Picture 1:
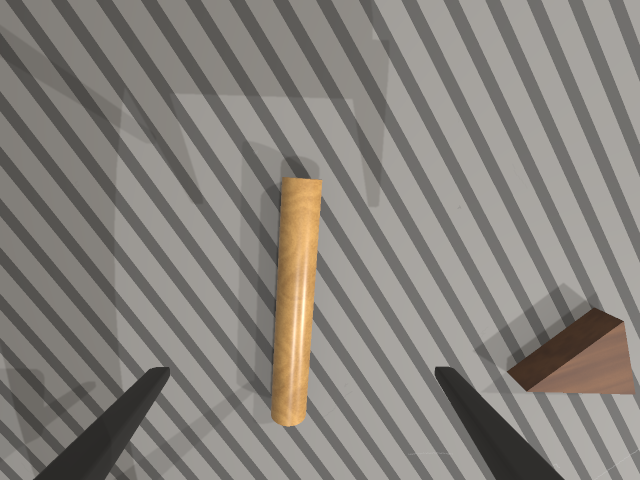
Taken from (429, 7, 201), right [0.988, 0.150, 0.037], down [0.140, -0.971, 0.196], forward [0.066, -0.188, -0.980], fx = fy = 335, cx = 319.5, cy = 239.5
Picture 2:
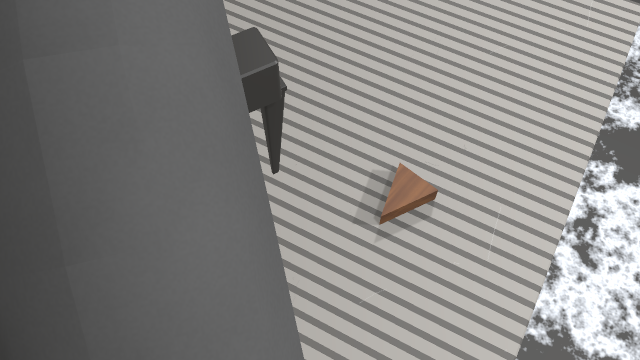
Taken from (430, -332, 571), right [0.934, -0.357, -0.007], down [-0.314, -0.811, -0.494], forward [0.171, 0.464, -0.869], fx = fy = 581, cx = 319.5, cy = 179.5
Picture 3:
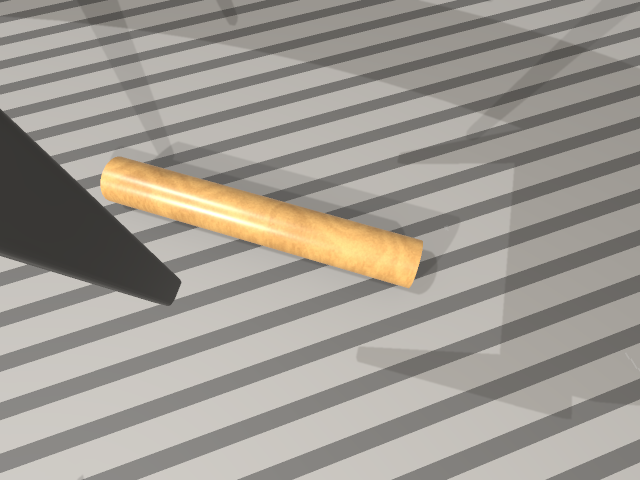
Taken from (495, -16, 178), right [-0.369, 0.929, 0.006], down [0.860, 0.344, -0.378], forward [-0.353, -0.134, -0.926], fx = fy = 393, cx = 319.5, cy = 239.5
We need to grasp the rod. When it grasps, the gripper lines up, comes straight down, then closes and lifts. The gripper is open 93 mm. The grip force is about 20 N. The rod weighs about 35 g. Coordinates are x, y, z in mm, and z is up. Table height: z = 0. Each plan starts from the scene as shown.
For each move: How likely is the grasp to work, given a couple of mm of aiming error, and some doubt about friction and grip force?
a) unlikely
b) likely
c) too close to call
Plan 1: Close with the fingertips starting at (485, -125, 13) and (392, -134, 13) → b
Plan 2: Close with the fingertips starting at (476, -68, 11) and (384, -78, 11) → b
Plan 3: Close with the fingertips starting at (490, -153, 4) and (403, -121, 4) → c
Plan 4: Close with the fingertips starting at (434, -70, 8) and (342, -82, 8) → a
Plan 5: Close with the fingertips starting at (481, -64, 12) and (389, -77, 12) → b
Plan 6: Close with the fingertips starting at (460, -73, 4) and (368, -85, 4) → b
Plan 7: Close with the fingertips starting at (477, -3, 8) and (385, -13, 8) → b
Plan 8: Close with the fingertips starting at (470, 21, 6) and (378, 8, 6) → a
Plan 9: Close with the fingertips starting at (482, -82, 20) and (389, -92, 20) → a
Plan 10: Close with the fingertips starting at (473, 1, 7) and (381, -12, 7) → b
